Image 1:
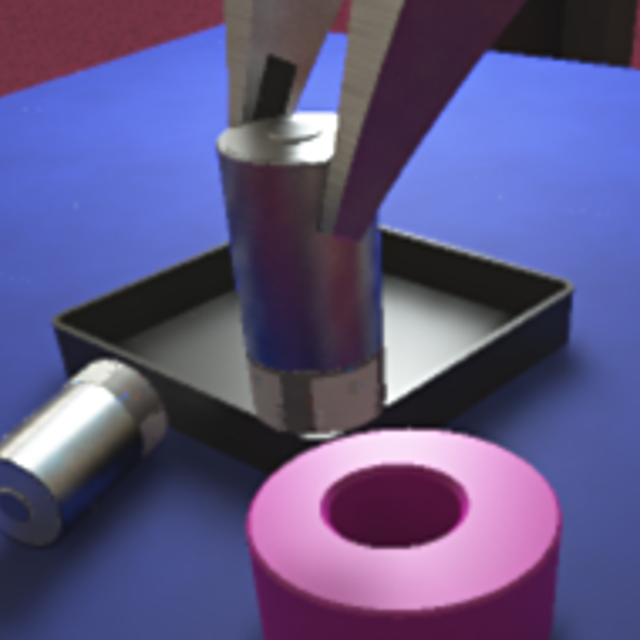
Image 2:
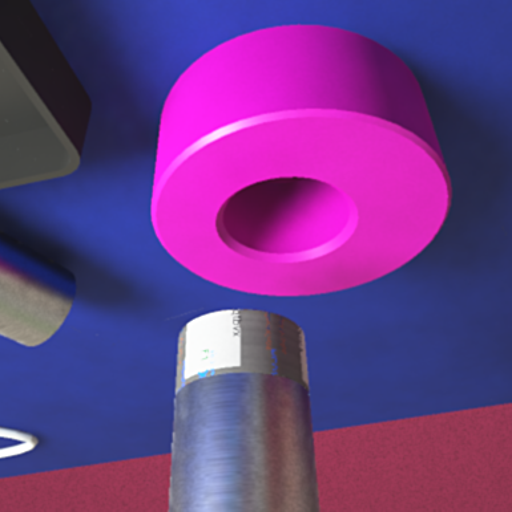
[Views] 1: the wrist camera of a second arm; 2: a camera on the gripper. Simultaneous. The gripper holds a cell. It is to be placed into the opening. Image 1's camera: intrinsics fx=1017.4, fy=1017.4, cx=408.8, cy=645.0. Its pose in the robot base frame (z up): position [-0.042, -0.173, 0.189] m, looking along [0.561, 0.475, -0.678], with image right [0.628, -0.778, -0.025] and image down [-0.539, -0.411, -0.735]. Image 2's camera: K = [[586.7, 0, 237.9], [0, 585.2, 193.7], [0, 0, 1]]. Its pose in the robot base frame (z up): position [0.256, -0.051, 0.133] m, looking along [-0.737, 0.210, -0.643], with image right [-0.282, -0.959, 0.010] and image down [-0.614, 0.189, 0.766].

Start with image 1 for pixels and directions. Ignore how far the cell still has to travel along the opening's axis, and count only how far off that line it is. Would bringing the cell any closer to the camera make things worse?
No
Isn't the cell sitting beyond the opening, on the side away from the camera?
Yes
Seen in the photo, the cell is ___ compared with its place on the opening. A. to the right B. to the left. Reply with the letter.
B
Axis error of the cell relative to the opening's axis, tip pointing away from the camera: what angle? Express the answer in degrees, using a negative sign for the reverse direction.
0.0
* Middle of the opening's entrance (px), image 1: [394, 504]
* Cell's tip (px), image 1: [320, 400]
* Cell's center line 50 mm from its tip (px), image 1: [300, 191]
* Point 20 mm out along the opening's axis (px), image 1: [391, 437]
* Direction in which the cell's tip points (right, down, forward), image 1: [0.03, 0.73, 0.68]
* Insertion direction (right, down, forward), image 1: [0.03, 0.73, 0.68]
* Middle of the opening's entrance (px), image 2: [286, 223]
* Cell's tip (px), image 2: [241, 338]
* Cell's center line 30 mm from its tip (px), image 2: [243, 458]
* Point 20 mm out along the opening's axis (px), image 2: [291, 285]
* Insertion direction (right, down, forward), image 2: [-0.01, -0.77, 0.64]
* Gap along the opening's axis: 28.8 mm
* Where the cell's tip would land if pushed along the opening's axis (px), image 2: [240, 249]
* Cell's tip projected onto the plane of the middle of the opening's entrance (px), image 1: [329, 497]
